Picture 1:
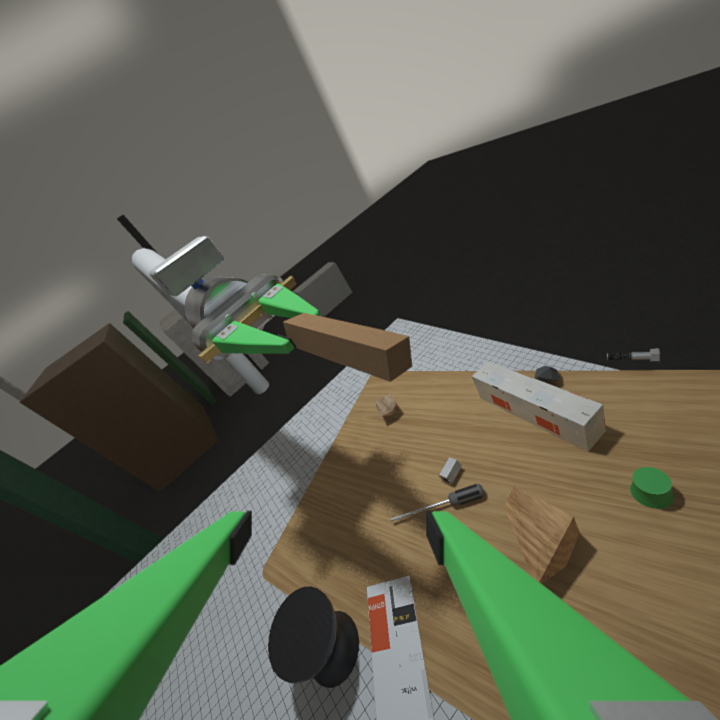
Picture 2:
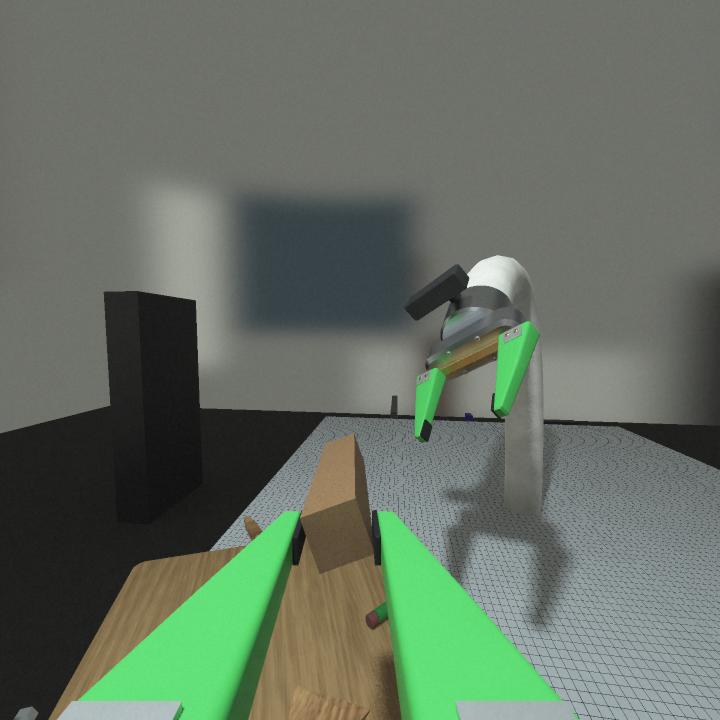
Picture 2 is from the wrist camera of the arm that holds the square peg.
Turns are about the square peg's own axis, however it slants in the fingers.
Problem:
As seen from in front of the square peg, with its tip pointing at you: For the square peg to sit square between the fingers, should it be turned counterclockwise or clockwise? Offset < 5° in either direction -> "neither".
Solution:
counterclockwise

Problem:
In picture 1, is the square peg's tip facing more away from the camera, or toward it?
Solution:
toward

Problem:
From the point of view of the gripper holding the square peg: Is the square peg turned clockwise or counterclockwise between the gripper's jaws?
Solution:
counterclockwise

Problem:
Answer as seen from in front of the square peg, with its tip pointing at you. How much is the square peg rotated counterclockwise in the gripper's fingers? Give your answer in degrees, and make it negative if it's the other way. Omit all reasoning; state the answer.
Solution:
-20

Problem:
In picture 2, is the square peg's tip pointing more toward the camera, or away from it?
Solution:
away
